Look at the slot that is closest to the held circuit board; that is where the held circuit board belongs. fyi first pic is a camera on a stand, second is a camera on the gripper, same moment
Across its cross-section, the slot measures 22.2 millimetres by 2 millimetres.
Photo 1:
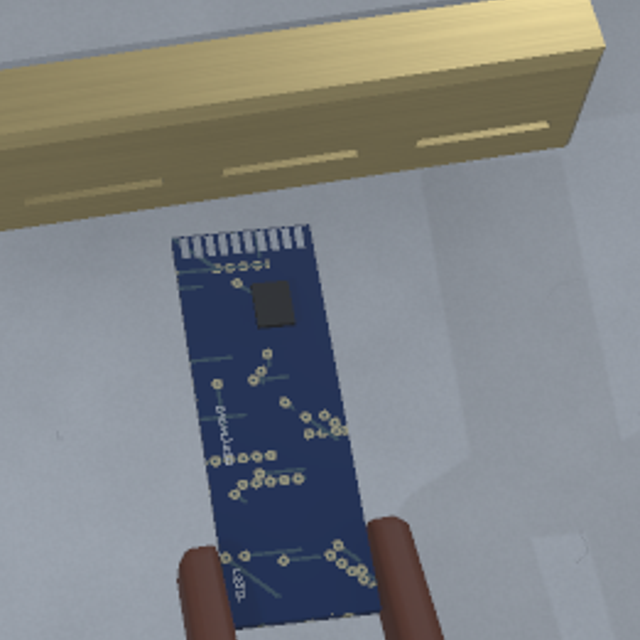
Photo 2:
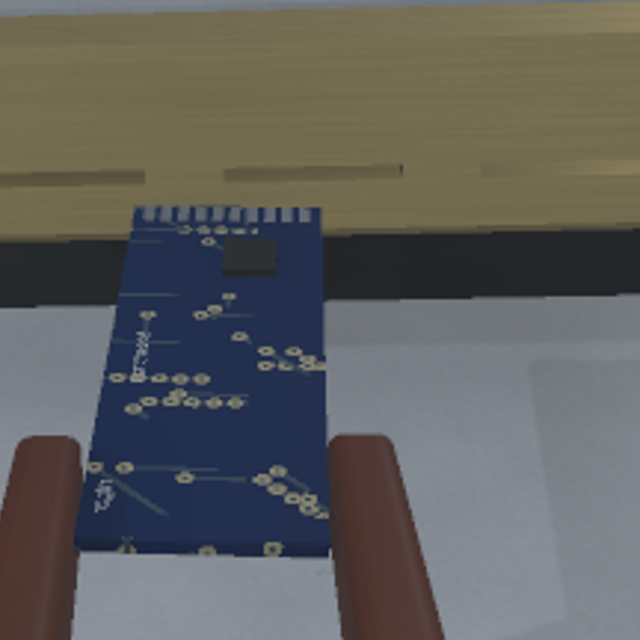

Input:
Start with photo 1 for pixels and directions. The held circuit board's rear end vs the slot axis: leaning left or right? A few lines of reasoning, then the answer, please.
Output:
Tip at [240, 232]
50 mm back along its center line: [290, 530]
If it were straight, that would be at [309, 524]
The difference has a component of 20.0 px left
At about 6.86 px/mm, that's 20.0 / 6.86 = 2.9 mm
Its rear end leans asin(2.9 / 50) = 3° that way, so its tip points right
=> left
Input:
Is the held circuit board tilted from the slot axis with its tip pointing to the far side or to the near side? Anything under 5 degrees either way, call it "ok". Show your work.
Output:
If it were straight, the held circuit board would be seen about 60° from end-on
It's seen about 61° from end-on
Its rear end leans 61 - 60 = 1° to the far side, so its tip points to the near side
=> ok
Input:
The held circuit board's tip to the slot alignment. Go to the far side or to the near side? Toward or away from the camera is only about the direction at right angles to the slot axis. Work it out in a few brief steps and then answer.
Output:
Photo 1: tip at [240, 232], slot at [290, 162]
Photo 2: tip at [228, 211], slot at [313, 173]
Let g be the gap along the axis, d the offset away from photo 1's camera, and s the offset to the right in photo 1
s ≈ -10.4 mm
In photo 1 it looks 8.4 mm out along the axis: 0.85 g + 0.52 d + 0.01 s = 8.4
In photo 2 it looks 2.9 mm out along the axis: 0.41 g + 0.91 d - 0.06 s = 2.9
Solving: g = 11.7 mm, d = -2.8 mm
=> far side
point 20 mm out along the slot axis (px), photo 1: [318, 270]
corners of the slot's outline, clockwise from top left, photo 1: [223, 169], [359, 149], [357, 155], [222, 176]
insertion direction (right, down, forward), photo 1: [-0.18, -0.89, 0.41]
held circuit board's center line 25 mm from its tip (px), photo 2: [219, 318]
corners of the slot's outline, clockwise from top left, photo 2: [223, 168], [403, 164], [403, 178], [223, 182]
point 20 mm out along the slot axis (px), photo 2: [324, 245]
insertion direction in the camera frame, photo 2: [0.01, -0.40, 0.92]
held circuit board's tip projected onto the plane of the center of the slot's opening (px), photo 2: [226, 171]
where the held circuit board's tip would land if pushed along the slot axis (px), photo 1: [225, 170]
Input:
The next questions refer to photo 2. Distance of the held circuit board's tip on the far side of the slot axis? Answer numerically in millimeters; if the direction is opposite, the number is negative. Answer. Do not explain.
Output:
-1.4
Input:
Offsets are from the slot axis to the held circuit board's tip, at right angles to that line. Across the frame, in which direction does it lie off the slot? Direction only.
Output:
left
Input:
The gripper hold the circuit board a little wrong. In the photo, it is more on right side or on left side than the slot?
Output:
Left side
